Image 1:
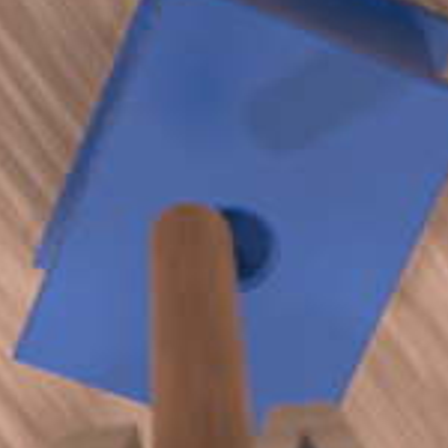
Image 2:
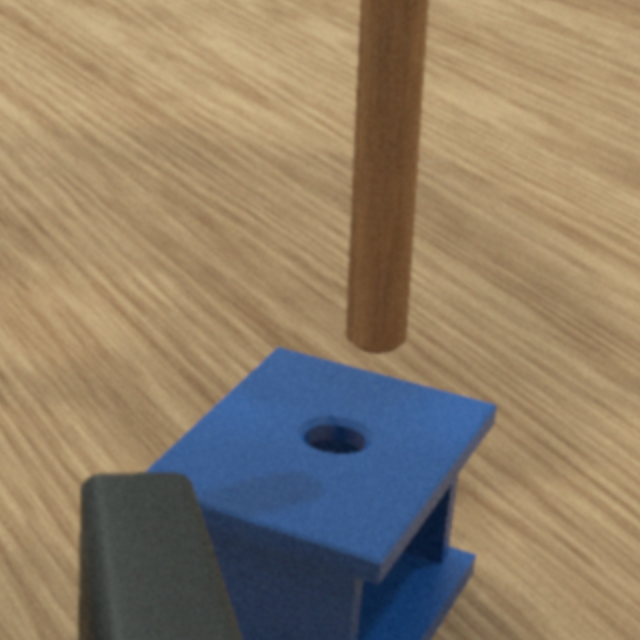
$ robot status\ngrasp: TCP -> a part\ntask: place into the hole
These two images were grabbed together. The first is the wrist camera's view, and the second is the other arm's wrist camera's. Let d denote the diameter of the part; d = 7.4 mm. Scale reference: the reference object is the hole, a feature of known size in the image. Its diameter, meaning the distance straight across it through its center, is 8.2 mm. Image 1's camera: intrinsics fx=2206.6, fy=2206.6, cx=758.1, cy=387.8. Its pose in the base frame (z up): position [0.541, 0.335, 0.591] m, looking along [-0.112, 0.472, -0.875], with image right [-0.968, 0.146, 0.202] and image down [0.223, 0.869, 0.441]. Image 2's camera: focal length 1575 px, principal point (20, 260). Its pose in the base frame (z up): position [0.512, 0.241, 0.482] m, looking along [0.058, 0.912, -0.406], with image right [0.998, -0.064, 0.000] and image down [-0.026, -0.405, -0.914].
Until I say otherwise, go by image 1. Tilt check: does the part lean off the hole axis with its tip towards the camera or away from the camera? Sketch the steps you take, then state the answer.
Tip at (190, 236)
30 mm back along its center line: (198, 355)
If it were straight, that would be at (182, 376)
The difference has a component of 21.7 px towards the camera
At about 11.09 px/mm, that's 21.7 / 11.09 = 2.0 mm
Its rear end leans asin(2.0 / 30) = 4° that way, so its tip points away from the camera
Final answer: away

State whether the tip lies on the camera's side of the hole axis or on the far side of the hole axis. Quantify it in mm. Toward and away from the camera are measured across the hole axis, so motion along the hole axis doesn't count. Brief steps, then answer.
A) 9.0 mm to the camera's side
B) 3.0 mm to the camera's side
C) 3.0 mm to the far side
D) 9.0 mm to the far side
Image 1: tip at (190, 236), hole at (229, 249)
Image 2: tip at (375, 342), hole at (335, 434)
Let g be the gap along the axis, d the offset away from image 1's camera, and s the offset to the right in image 1
s ≈ -3.8 mm
In image 1 it looks -1.1 mm out along the axis: 0.39 g + 0.92 d + 0.02 s = -1.1
In image 2 it looks 11.8 mm out along the axis: 0.87 g + 0.49 d = 11.8
Solving: g = 18.6 mm, d = -9.0 mm
Final answer: A

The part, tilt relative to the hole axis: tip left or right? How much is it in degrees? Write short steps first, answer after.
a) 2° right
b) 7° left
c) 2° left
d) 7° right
Tip at (190, 236)
30 mm back along its center line: (198, 355)
If it were straight, that would be at (182, 376)
The difference has a component of 15.5 px right
At about 12.7 px/mm, that's 15.5 / 12.7 = 1.2 mm
Its rear end leans asin(1.2 / 30) = 2° that way, so its tip points left
Final answer: c
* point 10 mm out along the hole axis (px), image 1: (229, 288)
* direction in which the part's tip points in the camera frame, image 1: [-0.25, -0.38, 0.89]
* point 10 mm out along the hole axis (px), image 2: (341, 368)
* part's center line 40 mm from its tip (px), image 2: (392, 32)
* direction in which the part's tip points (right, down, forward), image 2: [0.05, 0.89, 0.45]
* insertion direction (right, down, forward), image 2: [0.00, 0.91, 0.41]
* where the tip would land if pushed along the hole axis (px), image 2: (362, 472)
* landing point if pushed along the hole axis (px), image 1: (194, 166)

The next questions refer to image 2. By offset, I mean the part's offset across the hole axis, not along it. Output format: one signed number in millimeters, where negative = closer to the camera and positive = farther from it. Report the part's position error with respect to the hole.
-8.8

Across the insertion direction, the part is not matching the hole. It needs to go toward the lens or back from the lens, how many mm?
Back from the lens, 8.8 mm.

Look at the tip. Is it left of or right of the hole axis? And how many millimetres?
right, 3.9 mm

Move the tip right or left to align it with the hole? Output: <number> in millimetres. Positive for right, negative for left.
-3.9
